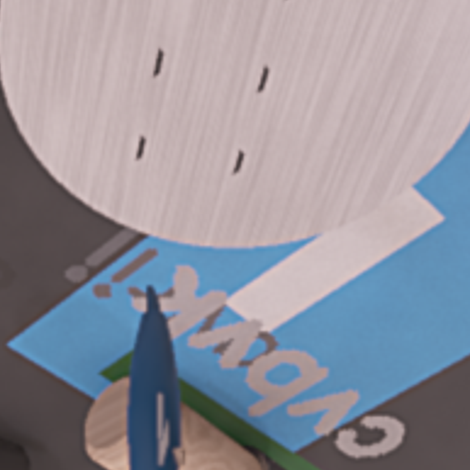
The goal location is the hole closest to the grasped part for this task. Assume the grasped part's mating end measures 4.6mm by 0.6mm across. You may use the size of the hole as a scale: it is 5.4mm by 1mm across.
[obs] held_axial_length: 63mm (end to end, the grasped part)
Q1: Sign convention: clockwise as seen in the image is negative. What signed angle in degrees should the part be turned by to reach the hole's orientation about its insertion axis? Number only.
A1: -28

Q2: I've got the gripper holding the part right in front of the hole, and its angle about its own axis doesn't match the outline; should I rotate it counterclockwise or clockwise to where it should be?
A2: Rotate it 28° clockwise.

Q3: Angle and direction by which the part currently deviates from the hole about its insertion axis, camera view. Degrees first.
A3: 28° counterclockwise

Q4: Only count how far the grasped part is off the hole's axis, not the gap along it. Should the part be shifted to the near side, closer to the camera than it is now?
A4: No

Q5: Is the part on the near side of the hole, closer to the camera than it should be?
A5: Yes

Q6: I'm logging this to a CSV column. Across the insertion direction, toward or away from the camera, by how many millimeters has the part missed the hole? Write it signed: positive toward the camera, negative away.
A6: 1
